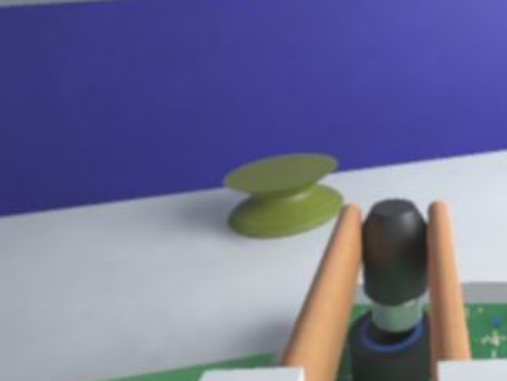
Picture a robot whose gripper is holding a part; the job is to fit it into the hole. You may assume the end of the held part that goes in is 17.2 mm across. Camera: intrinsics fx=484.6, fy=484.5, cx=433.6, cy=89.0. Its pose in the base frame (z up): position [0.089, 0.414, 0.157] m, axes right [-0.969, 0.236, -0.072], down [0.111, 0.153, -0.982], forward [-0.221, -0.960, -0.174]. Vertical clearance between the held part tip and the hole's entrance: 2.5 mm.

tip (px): (397, 321)
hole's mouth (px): (390, 329)
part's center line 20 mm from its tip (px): (395, 269)
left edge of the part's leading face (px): (380, 323)
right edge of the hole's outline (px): (415, 325)
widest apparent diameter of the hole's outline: 50 px
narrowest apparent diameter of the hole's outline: 32 px
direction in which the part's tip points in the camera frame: [0.02, 0.99, 0.16]
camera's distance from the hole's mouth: 19.3 cm
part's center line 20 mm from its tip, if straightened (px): (392, 270)
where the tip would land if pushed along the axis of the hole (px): (398, 328)
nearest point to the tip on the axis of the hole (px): (390, 322)
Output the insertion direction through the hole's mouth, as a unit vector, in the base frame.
[0.00, 0.00, -1.00]
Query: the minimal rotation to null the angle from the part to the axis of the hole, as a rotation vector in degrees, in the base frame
[0, 3, 0]
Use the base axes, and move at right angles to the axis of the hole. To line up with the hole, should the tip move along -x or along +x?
+x
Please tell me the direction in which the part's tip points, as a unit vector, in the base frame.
[0.05, 0.01, -1.00]
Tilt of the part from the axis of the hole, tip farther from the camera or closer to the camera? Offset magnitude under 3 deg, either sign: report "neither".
neither
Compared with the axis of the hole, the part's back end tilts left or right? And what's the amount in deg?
3.1 deg right
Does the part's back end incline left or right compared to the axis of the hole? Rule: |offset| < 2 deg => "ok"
right
